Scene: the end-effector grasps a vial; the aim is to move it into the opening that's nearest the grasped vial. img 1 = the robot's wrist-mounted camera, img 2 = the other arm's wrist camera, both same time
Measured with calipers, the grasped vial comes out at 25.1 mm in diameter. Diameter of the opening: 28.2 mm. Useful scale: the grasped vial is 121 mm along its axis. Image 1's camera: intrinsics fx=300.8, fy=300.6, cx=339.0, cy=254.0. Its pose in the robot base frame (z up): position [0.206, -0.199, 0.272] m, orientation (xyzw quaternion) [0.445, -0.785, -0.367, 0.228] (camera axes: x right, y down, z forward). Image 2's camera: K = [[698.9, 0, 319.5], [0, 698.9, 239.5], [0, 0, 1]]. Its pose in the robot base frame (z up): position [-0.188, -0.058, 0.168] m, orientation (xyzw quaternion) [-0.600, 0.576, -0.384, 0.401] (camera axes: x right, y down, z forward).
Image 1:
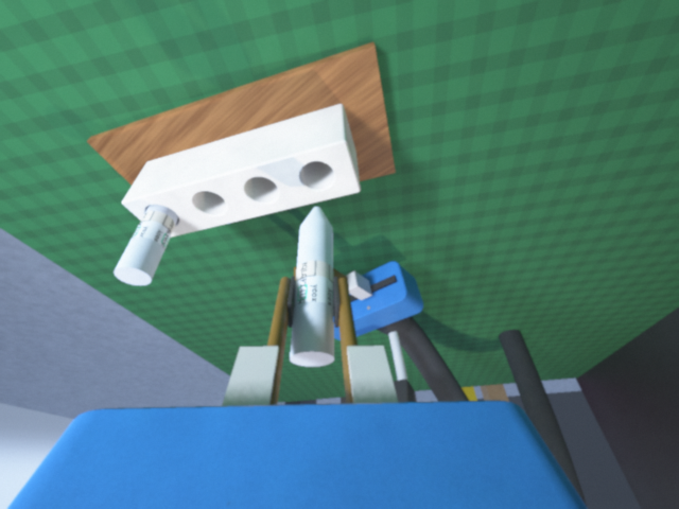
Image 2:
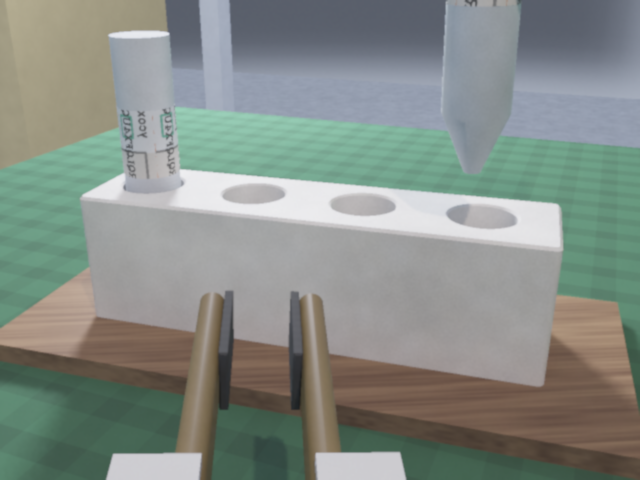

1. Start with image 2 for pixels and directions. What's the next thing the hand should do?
Move the vial 5.7 mm to the right and 14.3 mm away from the viewer. Then push it straight in.

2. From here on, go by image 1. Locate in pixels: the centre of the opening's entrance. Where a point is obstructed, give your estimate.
(317, 176)

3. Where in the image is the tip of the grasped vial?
(317, 209)

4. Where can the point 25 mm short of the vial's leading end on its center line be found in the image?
(316, 232)

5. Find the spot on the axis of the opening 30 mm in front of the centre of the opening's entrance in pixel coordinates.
(316, 201)

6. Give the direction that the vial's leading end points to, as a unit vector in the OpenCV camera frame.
[-0.02, -0.79, 0.61]

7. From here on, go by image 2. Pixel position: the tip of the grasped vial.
(471, 171)

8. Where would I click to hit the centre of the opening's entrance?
(482, 215)

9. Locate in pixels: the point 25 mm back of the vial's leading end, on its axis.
(476, 105)

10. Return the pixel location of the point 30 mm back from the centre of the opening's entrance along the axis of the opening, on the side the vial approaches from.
(489, 143)

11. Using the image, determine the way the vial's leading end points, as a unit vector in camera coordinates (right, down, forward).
[0.02, 0.92, 0.40]

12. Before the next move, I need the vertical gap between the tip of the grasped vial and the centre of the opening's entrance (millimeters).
22.5 mm

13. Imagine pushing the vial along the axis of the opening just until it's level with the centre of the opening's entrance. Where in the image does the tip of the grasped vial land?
(467, 227)

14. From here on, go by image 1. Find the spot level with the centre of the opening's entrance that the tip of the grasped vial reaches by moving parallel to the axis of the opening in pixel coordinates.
(317, 191)
